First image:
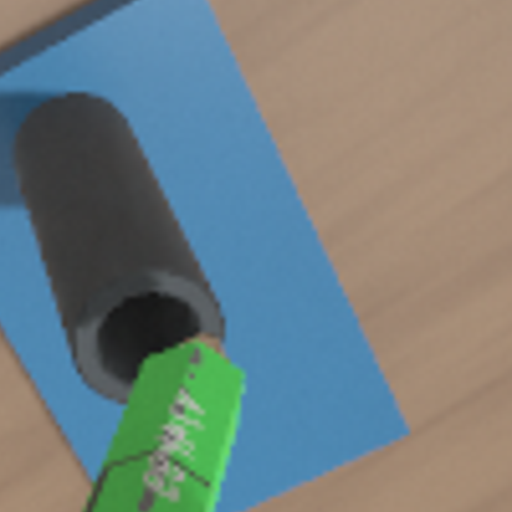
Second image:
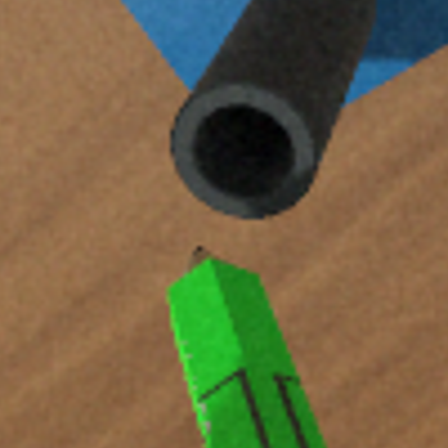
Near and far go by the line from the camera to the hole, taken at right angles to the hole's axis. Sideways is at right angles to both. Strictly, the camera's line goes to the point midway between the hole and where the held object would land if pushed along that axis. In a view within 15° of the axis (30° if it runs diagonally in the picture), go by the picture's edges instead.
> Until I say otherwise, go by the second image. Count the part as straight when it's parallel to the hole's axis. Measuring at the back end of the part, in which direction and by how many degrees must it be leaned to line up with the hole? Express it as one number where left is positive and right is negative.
+18°

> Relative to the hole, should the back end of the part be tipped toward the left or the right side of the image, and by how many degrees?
Toward the left side, 18 degrees

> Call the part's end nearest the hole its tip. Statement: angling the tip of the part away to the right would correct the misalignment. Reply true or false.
true

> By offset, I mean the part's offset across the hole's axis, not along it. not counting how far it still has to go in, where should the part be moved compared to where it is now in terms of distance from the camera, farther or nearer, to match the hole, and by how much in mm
nearer, 6.4 mm

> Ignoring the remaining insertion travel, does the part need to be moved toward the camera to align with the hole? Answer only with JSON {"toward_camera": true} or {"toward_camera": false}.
{"toward_camera": true}
